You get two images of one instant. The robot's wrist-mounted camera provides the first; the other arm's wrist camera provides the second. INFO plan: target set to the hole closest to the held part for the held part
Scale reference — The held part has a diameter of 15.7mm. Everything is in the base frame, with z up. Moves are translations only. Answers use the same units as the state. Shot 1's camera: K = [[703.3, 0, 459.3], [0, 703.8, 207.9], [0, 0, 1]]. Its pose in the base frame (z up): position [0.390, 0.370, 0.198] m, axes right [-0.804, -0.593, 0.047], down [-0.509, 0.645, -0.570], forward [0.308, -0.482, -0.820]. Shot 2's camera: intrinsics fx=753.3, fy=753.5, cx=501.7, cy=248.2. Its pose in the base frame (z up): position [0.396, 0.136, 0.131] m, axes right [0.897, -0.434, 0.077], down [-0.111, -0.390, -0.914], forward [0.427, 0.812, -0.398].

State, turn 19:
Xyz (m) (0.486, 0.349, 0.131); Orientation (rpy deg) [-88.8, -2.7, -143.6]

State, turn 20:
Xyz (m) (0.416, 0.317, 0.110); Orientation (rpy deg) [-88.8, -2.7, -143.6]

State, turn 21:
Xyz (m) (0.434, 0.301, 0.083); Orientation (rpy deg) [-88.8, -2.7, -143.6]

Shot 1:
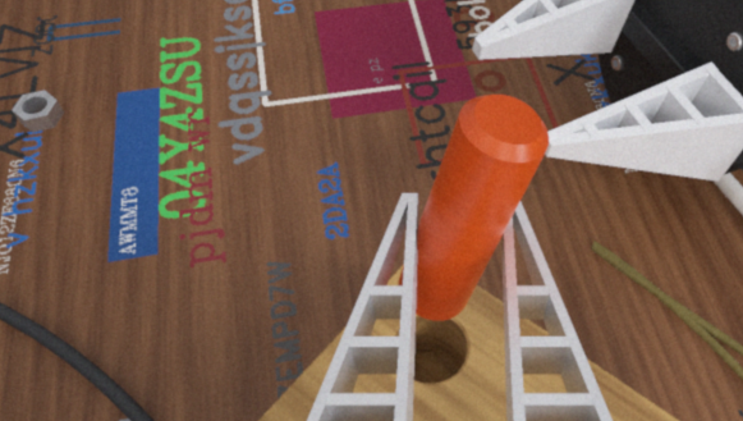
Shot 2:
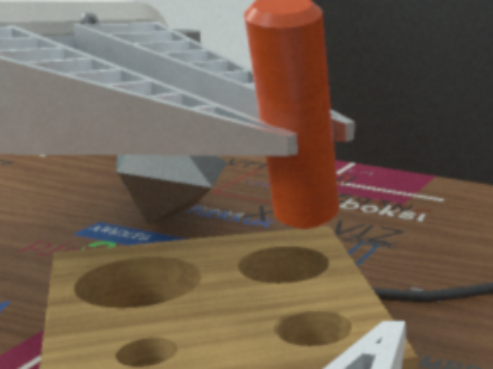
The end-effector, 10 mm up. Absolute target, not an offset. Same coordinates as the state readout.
(0.434, 0.301, 0.093)
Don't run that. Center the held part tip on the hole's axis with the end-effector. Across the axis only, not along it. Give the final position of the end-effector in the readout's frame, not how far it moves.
(0.435, 0.300, 0.083)
